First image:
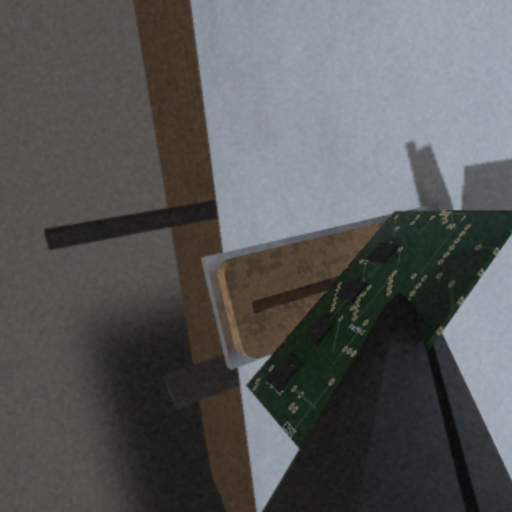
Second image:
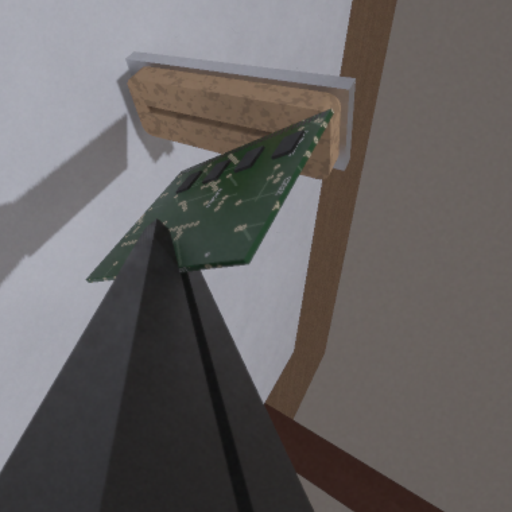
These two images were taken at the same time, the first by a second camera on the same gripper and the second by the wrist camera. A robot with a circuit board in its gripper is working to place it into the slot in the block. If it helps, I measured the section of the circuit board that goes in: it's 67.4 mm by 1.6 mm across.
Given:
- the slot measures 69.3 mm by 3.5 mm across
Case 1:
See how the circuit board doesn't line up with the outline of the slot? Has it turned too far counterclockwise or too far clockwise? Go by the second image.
counterclockwise
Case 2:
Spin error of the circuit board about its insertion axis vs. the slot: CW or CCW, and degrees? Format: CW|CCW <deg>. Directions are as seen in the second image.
CCW 34
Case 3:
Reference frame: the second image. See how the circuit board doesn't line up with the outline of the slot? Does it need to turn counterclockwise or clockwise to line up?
clockwise
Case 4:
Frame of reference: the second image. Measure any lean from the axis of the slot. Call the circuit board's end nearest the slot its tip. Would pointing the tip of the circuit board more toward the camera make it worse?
No
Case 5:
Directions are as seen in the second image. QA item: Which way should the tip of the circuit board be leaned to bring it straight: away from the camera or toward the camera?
The tip should be leaned 8° toward the camera.
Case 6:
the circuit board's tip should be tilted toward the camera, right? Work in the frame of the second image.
yes
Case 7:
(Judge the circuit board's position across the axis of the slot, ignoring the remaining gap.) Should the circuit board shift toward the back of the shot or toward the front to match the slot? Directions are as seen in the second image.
Toward the back
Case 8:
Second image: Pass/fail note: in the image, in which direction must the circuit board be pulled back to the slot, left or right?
Left
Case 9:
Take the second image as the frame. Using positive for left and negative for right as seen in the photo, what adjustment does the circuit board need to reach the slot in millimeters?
+11.5 mm
